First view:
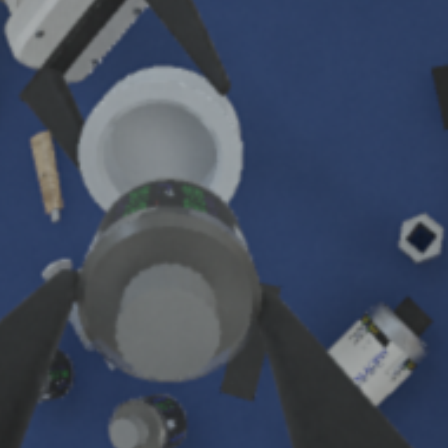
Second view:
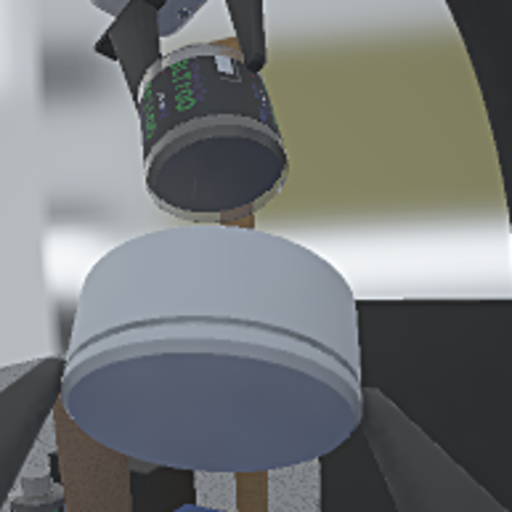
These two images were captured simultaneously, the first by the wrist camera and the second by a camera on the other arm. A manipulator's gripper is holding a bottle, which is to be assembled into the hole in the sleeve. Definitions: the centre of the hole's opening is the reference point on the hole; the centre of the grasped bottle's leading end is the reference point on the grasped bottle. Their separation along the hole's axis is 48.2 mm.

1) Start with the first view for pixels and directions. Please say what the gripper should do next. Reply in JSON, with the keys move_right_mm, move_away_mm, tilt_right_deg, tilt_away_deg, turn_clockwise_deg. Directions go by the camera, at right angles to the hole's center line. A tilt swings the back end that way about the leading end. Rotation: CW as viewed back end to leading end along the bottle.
{"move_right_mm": -9.6, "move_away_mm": -3.5, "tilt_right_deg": -3, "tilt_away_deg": 11, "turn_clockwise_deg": 0}
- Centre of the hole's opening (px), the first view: (159, 160)
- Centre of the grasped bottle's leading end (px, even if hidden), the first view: (169, 245)
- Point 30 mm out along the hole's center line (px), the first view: (146, 196)
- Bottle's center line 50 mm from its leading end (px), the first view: (167, 335)
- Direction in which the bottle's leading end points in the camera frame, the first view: [0.07, -0.29, 0.96]
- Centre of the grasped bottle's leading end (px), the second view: (219, 182)
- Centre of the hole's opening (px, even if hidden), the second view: (217, 315)
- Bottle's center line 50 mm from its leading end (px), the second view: (196, 67)
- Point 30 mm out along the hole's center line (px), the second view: (224, 207)
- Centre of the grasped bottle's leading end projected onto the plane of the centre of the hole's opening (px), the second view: (207, 340)
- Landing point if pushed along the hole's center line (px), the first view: (183, 177)
